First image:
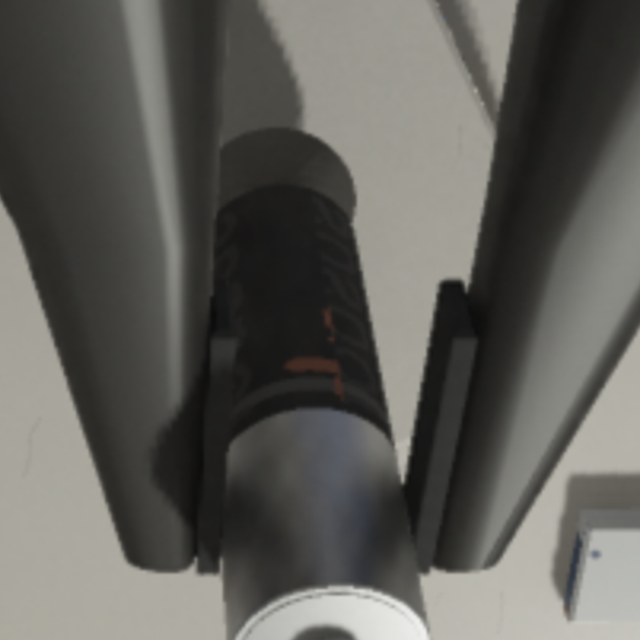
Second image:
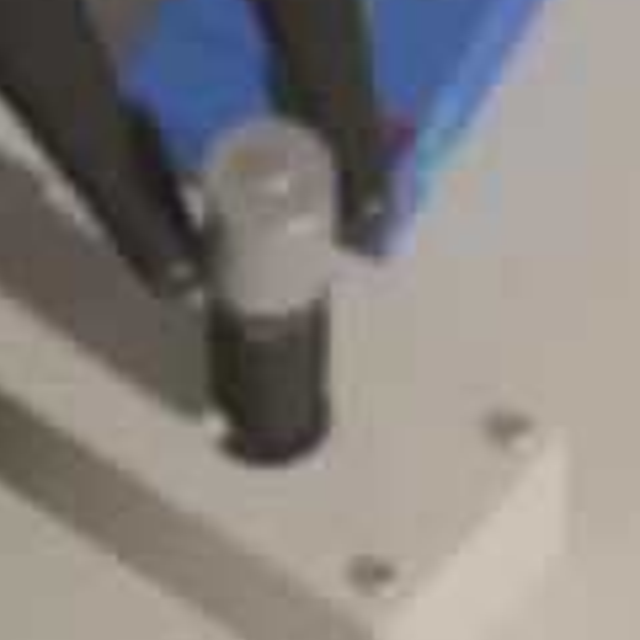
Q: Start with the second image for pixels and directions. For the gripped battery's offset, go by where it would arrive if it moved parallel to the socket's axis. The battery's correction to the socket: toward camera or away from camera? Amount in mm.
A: Away from camera, 1 mm.
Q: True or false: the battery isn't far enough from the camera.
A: True
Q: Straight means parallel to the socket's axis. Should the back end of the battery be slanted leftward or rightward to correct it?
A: It should be slanted leftward.
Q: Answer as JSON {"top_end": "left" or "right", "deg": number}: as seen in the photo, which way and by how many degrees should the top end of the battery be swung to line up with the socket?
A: {"top_end": "left", "deg": 2.5}
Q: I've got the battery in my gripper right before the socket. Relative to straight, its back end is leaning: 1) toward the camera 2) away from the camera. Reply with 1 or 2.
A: 1
